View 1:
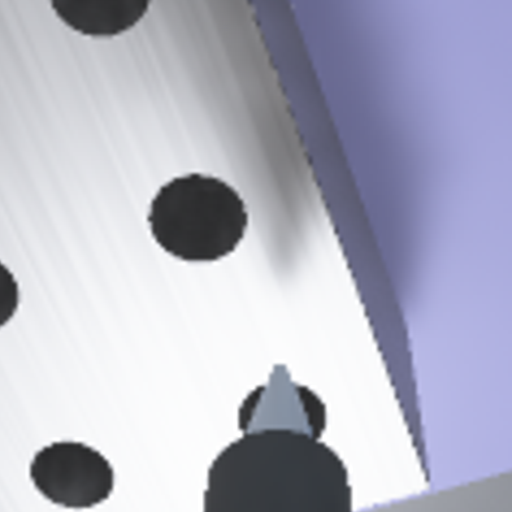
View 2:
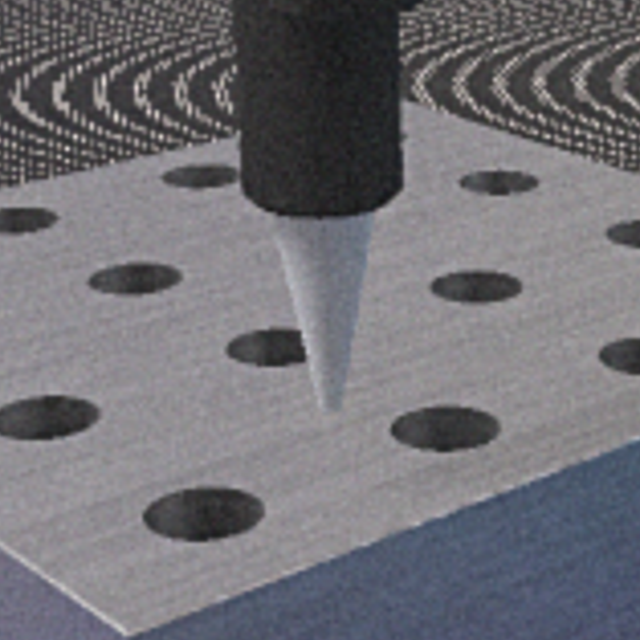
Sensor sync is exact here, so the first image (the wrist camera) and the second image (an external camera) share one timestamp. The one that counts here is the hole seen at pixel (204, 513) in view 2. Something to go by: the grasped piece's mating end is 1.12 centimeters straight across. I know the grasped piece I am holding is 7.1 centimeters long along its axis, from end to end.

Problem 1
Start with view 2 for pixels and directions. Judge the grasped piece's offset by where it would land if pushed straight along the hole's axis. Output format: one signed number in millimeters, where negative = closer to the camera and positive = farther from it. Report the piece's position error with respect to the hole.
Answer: 3.8
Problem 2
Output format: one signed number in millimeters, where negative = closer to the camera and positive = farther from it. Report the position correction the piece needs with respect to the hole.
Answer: -3.8
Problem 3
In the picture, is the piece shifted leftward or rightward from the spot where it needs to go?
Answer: It's shifted rightward.
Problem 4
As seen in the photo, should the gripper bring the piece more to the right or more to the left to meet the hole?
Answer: It should bring it more to the left.
